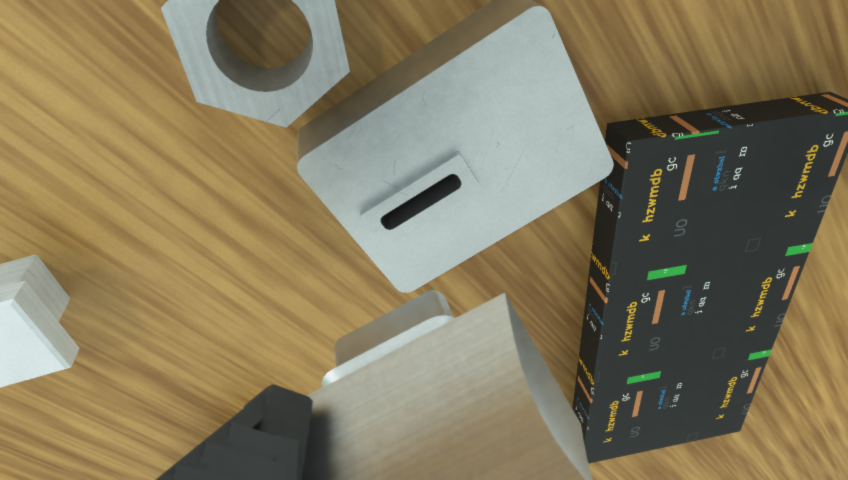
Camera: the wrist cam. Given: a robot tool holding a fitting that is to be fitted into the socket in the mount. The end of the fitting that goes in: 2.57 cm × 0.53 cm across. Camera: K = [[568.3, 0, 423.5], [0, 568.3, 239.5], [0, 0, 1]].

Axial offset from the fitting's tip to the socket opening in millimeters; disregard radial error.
51 mm
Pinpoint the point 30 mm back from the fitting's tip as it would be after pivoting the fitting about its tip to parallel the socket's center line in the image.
(412,442)
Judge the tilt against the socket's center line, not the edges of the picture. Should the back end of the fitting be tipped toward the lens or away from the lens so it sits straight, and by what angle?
Toward the lens, 5°
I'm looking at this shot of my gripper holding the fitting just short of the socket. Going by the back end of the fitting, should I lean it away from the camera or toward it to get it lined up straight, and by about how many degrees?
Toward the camera, 5°
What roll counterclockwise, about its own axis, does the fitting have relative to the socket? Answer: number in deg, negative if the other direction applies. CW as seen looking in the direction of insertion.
-4
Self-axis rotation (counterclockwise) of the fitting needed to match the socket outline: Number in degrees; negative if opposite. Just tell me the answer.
4
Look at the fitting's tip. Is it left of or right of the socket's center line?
left
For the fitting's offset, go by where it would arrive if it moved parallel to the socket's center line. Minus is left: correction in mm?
15 mm
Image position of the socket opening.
(420,202)
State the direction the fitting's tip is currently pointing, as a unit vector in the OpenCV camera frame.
[-0.23, -0.60, 0.77]
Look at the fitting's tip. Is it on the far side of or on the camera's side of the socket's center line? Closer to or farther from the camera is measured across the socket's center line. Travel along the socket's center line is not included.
camera's side
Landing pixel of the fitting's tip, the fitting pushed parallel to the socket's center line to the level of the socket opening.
(365,201)
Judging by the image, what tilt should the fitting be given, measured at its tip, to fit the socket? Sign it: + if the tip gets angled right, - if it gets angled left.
2°
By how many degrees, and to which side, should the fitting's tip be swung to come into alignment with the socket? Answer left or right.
2 degrees, right
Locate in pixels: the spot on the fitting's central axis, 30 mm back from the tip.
(421,449)
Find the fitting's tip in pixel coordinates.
(389,321)
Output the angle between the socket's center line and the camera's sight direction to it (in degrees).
31°
